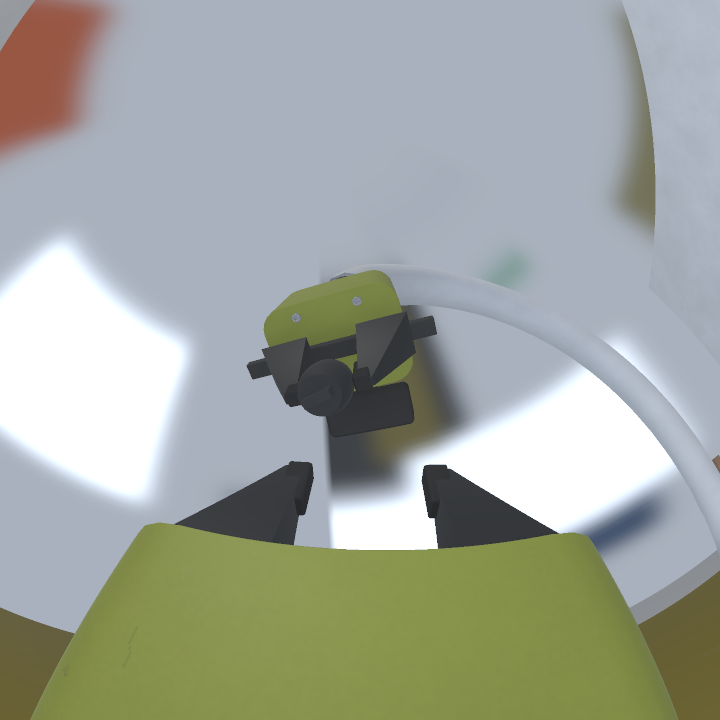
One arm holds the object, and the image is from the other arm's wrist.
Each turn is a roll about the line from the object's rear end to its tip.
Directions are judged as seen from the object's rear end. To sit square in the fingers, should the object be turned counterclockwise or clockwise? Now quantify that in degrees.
counterclockwise, 12.4°

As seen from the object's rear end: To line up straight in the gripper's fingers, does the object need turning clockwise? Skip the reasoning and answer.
no

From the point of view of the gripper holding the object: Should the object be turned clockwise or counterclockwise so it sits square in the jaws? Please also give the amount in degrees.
counterclockwise, 12.4°
